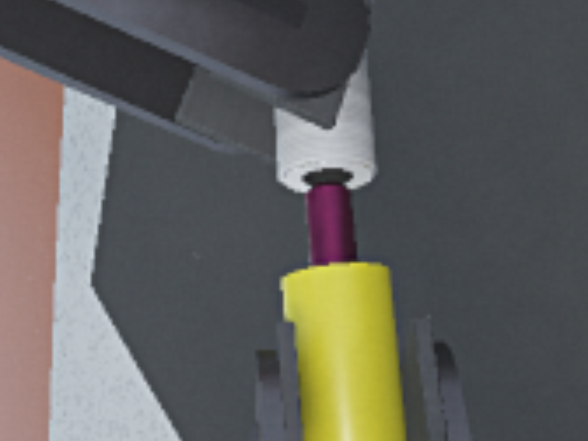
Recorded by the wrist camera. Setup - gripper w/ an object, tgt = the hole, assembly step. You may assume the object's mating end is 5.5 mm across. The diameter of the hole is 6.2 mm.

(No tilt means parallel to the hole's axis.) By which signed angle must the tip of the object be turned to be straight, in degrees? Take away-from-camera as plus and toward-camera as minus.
+3.7°

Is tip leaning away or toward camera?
toward

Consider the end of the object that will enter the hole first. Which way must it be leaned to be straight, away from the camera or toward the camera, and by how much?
Away from the camera, 3.7°

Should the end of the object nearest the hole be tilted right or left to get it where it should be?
right
